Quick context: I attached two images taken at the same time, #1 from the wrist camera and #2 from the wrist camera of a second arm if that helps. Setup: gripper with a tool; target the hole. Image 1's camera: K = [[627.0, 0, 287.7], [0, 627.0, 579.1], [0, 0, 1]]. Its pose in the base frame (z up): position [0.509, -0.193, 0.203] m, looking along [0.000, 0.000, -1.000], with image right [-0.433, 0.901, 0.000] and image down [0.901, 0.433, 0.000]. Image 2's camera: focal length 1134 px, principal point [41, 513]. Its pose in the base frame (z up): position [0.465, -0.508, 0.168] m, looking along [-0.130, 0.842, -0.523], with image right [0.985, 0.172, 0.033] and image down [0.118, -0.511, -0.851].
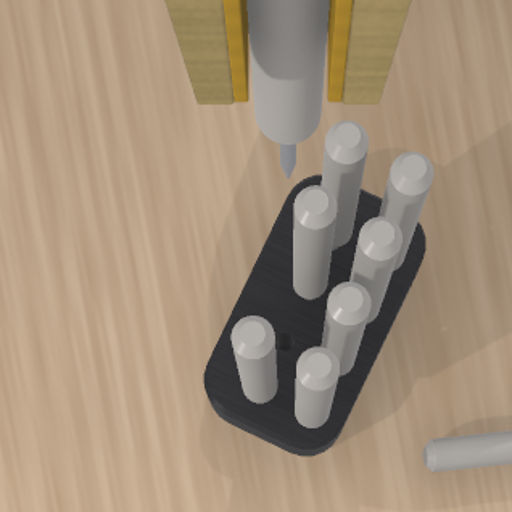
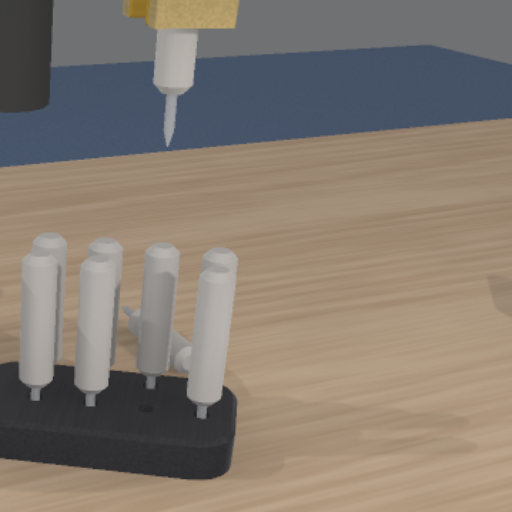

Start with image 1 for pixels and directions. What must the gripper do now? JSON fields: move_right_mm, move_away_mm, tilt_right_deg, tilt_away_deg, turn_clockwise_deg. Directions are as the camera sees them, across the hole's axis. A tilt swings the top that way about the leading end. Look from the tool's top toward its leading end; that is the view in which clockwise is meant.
{"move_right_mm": -0.8, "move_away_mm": -0.1, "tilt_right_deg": 0, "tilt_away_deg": 0, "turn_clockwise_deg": 0}
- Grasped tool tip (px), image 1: [288, 177]
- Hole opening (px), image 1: [285, 341]
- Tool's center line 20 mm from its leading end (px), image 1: [288, 81]
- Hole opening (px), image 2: [145, 408]
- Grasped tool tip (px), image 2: [167, 146]
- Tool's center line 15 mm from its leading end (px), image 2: [173, 82]
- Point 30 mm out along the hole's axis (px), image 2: [154, 306]
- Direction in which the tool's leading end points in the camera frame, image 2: [-0.03, 0.85, 0.52]
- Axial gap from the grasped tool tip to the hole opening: 71 mm
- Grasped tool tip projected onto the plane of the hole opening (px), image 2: [144, 407]
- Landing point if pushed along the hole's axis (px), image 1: [288, 341]
